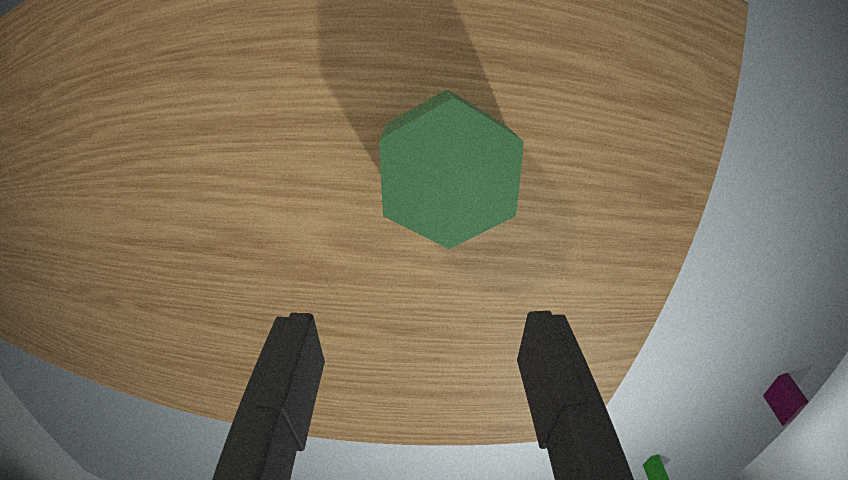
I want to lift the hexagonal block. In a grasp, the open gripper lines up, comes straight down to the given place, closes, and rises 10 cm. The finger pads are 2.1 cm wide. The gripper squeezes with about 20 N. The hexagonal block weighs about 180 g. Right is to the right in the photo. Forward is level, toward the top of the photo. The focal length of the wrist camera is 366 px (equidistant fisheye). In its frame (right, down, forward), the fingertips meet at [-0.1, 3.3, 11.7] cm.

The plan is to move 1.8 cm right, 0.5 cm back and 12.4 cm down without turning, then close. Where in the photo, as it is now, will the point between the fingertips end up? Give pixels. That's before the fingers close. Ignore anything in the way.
[448, 203]

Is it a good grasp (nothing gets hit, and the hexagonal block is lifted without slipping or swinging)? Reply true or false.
false

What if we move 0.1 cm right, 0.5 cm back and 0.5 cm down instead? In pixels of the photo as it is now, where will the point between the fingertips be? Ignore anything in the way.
[423, 339]

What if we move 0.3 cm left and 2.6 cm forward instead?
[410, 276]

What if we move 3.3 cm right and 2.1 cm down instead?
[506, 300]

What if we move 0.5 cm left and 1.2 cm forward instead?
[403, 313]

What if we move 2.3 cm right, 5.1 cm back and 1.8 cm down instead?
[471, 390]

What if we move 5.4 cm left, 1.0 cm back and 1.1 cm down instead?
[282, 336]

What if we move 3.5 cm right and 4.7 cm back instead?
[504, 414]

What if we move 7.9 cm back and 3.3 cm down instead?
[421, 398]
